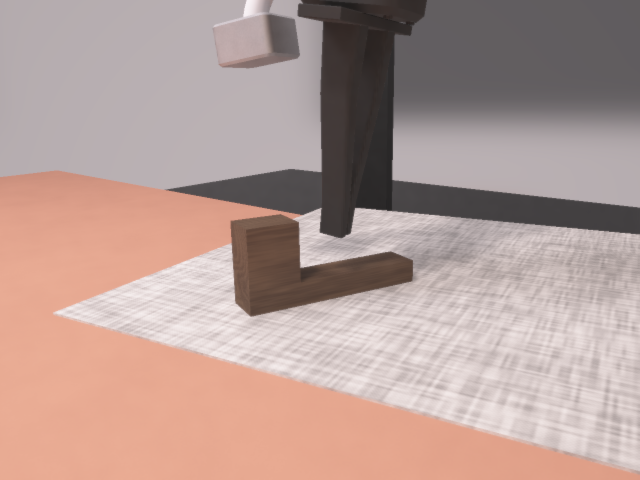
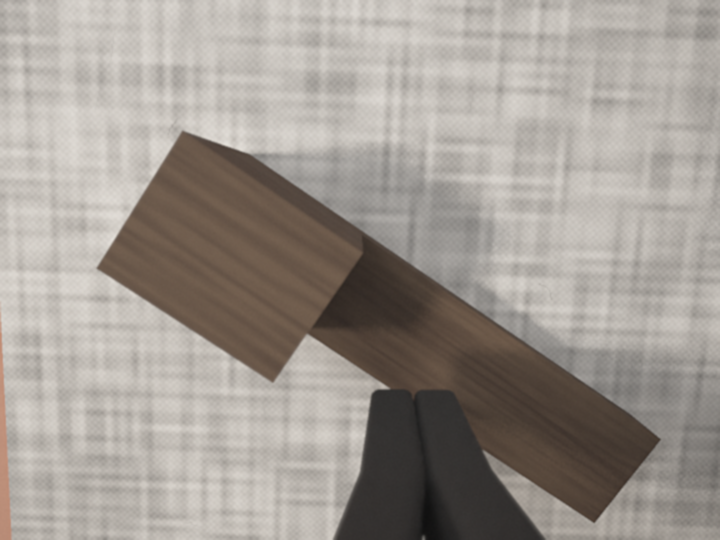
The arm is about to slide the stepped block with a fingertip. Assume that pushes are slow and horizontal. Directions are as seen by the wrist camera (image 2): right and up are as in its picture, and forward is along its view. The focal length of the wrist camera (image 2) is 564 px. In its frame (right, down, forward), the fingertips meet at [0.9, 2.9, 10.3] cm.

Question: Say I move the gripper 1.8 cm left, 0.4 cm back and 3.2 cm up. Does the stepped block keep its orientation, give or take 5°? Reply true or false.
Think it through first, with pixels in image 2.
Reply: The push goes from [411, 427] to [312, 251].
In image 2, it goes mostly up.
The center of mass is at [360, 305]. Projected to the push's height, it's at [360, 331].
The push's line passes through the center of mass.
Pushing up, through the center of mass, slides it with almost no turn.
Answer: true

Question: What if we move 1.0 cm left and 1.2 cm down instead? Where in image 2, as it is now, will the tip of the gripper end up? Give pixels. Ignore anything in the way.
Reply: [355, 492]

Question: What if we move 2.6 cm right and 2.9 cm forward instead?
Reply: [509, 392]

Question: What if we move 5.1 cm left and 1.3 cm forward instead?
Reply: [157, 409]

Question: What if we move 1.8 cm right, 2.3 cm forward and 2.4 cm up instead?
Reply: [481, 290]

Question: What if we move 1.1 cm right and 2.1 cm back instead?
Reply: [499, 468]
